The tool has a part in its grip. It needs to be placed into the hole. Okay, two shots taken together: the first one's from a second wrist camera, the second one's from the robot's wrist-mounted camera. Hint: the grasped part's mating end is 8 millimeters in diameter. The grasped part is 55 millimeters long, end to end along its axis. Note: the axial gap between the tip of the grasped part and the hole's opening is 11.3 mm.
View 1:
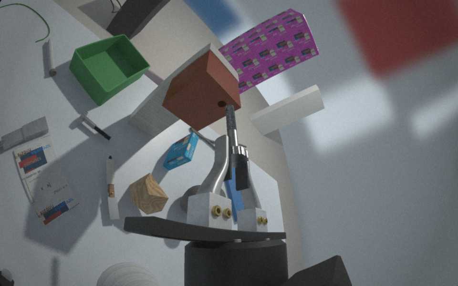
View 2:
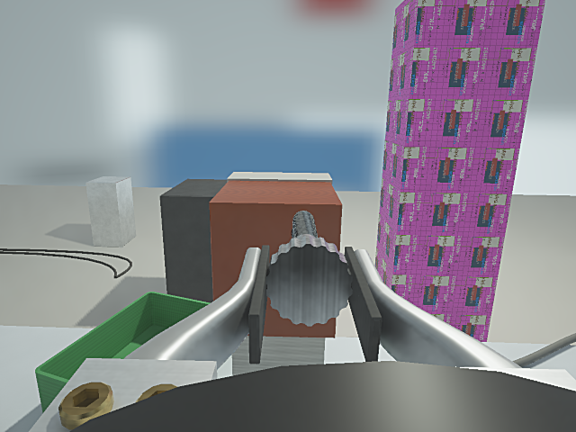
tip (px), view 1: (229, 108)
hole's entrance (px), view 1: (221, 104)
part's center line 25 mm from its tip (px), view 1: (231, 128)
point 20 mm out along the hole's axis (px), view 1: (221, 118)
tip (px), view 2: (303, 220)
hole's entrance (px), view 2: (301, 233)
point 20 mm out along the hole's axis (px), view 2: (302, 251)
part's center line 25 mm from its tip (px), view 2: (305, 242)
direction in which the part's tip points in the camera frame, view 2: [0.04, -0.21, 0.98]
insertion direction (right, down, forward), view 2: [0.03, -0.25, 0.97]
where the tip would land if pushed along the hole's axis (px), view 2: (302, 212)
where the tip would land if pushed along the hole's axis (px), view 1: (229, 100)
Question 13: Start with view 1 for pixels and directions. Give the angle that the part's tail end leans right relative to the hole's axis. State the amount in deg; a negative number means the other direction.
2
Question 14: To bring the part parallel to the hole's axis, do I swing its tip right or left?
right
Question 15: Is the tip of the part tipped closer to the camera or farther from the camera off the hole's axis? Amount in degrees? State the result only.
2° farther
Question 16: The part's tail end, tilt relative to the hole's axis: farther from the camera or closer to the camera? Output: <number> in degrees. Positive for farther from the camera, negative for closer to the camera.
-2
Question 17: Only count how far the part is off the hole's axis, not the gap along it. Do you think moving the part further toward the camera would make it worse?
Yes
